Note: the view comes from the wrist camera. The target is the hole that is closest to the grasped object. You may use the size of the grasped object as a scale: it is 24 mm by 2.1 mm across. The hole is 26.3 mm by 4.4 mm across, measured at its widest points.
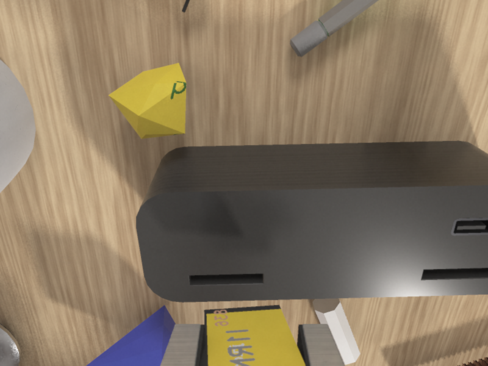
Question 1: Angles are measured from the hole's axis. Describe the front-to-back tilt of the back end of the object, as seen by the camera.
Leaning toward the camera
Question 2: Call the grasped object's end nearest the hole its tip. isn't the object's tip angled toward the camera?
no
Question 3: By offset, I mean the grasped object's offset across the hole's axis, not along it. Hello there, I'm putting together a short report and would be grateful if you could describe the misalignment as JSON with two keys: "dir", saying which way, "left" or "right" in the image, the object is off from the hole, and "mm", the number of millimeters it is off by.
{"dir": "right", "mm": 5}
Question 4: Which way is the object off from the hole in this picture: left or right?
right
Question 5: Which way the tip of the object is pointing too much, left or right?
It points too much to the left.
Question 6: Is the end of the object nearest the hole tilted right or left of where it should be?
left
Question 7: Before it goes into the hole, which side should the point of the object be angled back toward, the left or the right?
It should be angled back toward the right.
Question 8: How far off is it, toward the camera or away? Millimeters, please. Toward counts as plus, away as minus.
+1 mm
